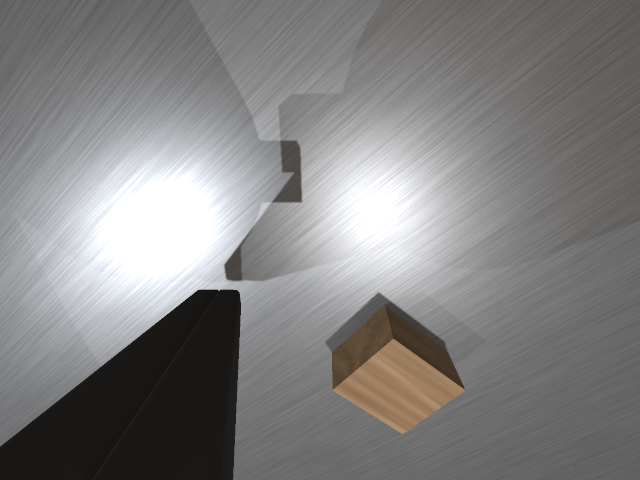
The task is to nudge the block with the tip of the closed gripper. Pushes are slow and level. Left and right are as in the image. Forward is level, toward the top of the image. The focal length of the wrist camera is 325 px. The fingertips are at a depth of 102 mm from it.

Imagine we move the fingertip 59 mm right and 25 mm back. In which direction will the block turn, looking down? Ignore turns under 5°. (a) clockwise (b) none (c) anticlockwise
a
